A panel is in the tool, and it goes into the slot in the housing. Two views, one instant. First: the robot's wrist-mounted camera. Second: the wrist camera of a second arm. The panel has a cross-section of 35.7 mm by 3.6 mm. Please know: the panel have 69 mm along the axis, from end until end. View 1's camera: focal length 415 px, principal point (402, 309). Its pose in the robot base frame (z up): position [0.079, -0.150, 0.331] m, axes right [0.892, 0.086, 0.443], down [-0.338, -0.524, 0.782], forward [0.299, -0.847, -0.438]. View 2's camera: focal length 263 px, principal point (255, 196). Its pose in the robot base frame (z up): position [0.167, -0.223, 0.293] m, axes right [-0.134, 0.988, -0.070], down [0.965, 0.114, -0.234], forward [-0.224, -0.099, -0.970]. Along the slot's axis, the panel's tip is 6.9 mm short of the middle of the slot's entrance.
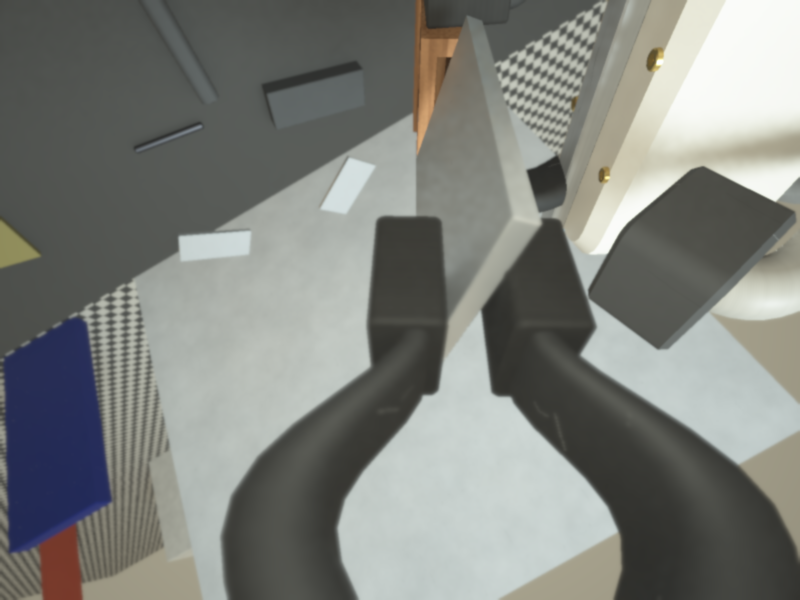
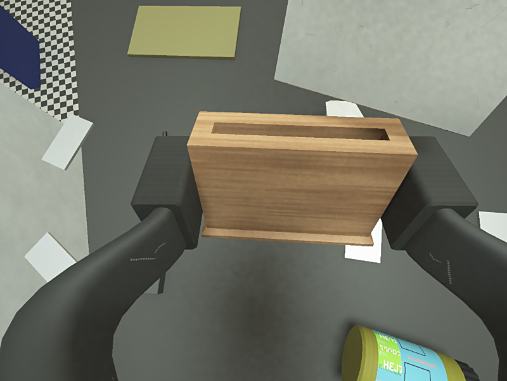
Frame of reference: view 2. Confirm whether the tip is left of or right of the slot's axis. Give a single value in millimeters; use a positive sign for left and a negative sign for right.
-11
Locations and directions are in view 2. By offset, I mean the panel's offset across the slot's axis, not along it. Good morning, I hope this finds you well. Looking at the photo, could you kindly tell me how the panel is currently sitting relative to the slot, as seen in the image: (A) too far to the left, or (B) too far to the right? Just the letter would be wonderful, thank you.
B
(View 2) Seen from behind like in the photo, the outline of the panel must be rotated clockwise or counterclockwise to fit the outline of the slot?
counterclockwise
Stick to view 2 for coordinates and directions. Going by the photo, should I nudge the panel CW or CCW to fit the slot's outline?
Nudge it 16° CCW.
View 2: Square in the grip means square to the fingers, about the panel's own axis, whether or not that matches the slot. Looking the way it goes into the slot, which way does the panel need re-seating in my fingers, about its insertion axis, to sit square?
Counterclockwise
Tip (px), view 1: (444, 98)
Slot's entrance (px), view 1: (439, 123)
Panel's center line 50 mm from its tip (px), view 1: (457, 229)
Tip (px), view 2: (367, 102)
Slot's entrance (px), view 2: (298, 131)
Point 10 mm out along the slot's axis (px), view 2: (305, 83)
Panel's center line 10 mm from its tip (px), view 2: (395, 45)
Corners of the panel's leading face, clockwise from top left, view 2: (279, 72), (464, 126), (468, 137), (273, 80)
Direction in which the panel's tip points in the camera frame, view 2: [-0.12, 0.64, 0.76]
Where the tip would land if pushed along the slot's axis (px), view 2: (356, 133)
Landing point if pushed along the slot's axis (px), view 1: (444, 82)
